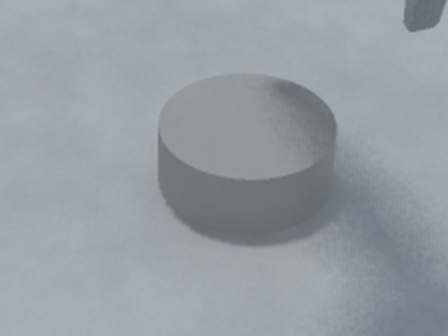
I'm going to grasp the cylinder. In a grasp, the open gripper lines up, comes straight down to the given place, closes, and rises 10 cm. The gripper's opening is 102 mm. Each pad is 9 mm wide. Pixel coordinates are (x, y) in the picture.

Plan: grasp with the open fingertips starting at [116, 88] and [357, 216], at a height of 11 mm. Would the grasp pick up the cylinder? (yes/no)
yes
